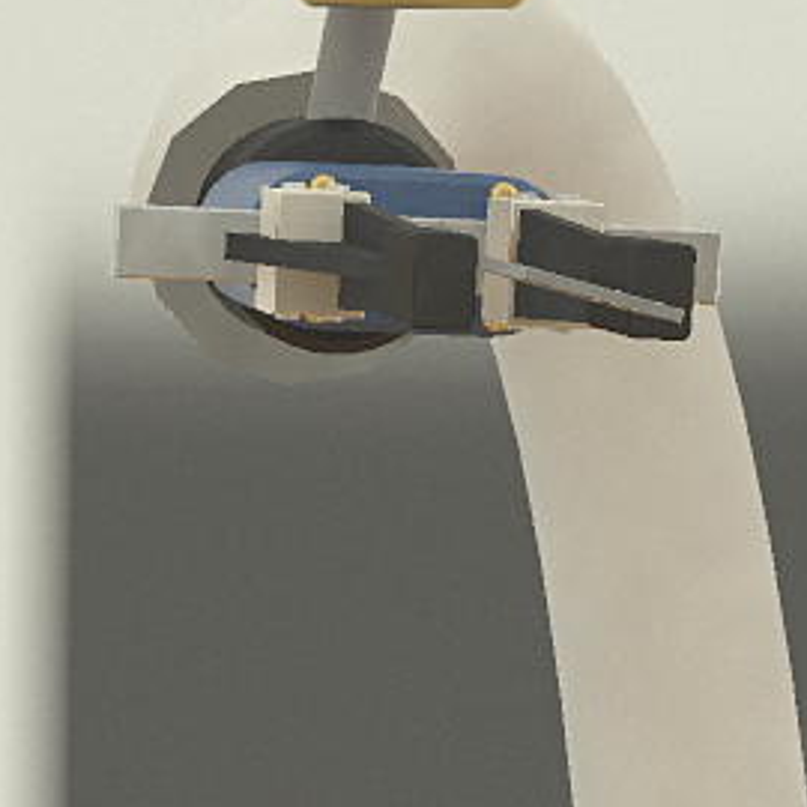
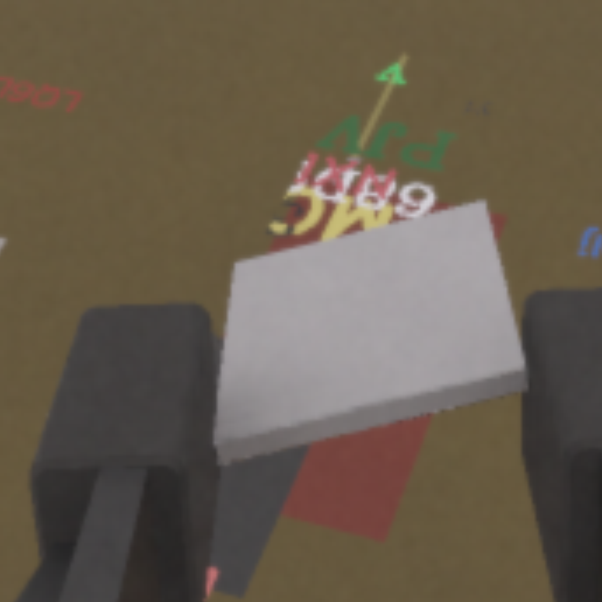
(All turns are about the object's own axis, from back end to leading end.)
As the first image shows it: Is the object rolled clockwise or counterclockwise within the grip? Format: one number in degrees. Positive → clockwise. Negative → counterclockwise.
13

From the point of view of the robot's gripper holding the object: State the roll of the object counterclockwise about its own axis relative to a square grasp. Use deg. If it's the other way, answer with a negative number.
13

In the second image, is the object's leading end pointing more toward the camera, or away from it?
away

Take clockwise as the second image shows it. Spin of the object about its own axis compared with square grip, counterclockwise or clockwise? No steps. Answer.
counterclockwise
